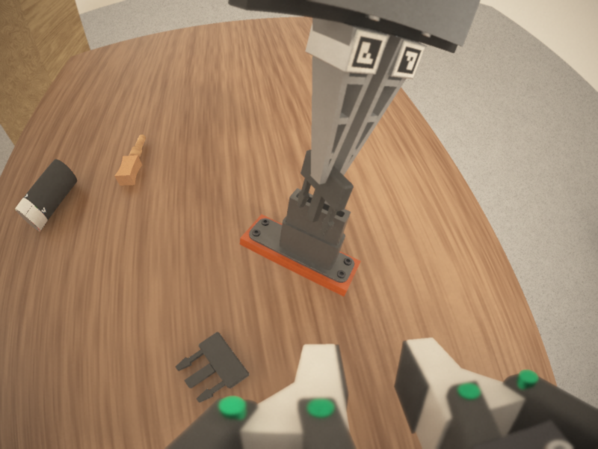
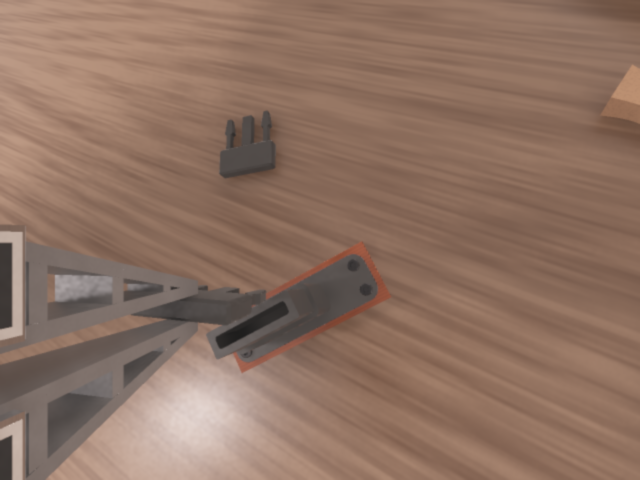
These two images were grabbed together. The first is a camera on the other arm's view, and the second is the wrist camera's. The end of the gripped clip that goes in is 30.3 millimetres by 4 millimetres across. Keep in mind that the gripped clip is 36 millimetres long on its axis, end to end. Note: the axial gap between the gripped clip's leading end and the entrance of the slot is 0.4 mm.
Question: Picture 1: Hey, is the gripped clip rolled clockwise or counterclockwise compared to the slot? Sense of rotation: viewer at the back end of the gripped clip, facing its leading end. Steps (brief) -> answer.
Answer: Across its leading end, its midline runs from (299, 203) to (325, 235)
Matched to the slot, that would run from (291, 208) to (333, 229)
So it's rolled about 31° clockwise
Answer: Clockwise
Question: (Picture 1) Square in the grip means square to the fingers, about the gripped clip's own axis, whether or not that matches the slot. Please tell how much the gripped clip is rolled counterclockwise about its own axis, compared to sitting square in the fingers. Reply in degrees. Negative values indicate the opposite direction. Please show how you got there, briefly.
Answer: Across its leading end, its midline runs from (299, 203) to (325, 235)
Square in the fingers, that would run from (298, 204) to (326, 234)
So it's rolled about 2° clockwise
Answer: -2
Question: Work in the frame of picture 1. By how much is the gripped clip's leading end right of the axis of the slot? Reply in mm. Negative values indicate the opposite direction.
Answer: -2.6
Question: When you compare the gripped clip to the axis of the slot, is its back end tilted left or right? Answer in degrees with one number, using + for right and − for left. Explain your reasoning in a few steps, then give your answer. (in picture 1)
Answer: Leading end at (312, 218)
20 mm back along its center line: (321, 191)
If it were straight, that would be at (318, 192)
The difference has a component of 2.4 px right
At about 1.89 px/mm, that's 2.4 / 1.89 = 1.3 mm
Its back end leans asin(1.3 / 20) = 4° that way, so its leading end points left
Answer: 4
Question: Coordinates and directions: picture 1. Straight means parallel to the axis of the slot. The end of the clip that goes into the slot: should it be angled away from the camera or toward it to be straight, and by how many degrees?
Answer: Away from the camera, 4°
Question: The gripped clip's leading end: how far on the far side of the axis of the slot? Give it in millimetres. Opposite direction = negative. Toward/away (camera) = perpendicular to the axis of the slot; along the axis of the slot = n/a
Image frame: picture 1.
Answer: -14.2
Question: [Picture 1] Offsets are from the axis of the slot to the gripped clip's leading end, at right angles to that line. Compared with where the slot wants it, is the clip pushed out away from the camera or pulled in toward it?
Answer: Pulled in
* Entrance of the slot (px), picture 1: (320, 204)
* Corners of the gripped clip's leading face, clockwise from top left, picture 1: (296, 204), (302, 203), (328, 234), (322, 236)
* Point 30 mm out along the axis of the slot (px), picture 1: (330, 164)
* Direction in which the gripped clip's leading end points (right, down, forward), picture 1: [-0.21, 0.71, 0.67]
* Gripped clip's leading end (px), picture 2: (232, 292)
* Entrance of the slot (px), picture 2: (251, 325)
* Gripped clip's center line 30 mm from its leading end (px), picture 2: (188, 305)
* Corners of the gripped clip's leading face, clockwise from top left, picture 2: (200, 284), (266, 289), (265, 300), (200, 295)
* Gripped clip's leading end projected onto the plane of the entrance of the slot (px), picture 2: (233, 292)
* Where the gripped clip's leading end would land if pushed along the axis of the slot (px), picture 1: (312, 219)
